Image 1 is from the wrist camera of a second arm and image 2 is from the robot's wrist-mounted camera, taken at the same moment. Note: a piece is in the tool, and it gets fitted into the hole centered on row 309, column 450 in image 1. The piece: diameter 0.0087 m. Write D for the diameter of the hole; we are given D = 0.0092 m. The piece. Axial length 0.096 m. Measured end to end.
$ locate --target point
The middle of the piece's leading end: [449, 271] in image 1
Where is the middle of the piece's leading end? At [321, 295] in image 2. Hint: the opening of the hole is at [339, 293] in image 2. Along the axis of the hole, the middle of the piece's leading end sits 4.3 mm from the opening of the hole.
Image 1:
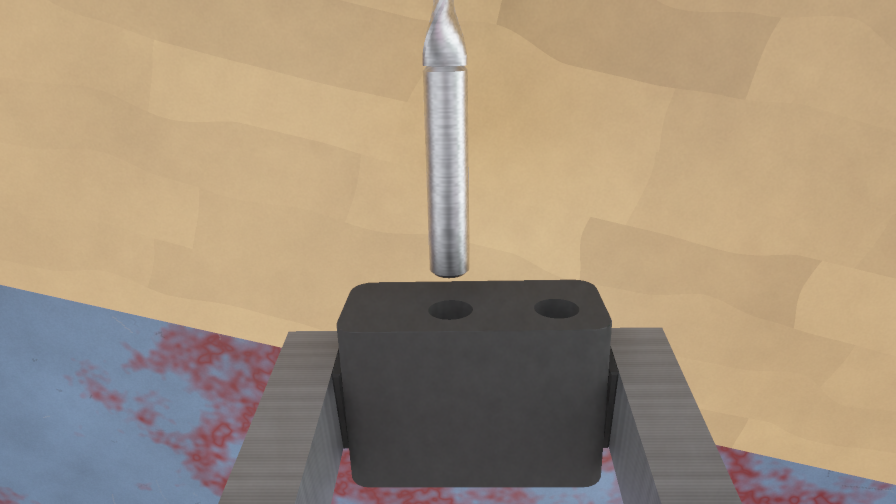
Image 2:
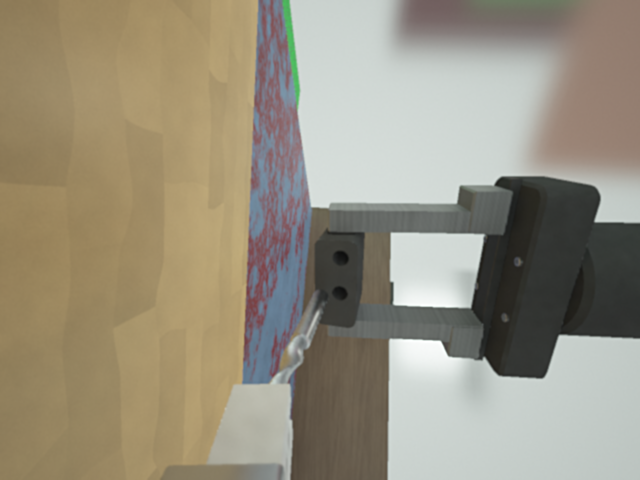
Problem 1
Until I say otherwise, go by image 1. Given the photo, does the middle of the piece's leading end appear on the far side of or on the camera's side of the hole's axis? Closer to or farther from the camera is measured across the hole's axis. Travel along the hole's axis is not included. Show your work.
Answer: Image 1: leading end at [449, 271], hole at [450, 309]
Image 2: leading end at [321, 295], hole at [339, 293]
Let g be the gap along the axis, d the offset away from image 1's camera, and s the offset to the right in image 1
s ≈ 0.0 mm
In image 1 it looks 8.2 mm out along the axis: 0.9 g + 0.44 d = 8.2
In image 2 it looks -9.3 mm across the axis (right is positive): -0.95 d - 0.32 s = -9.3
Solving: g = 4.3 mm, d = 9.8 mm
=> far side
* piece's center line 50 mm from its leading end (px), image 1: [444, 27]
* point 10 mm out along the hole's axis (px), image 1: [449, 264]
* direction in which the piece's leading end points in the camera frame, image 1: [0.02, 0.93, 0.36]
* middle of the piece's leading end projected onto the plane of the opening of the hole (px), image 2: [323, 291]
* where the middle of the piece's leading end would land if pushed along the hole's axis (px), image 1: [450, 290]
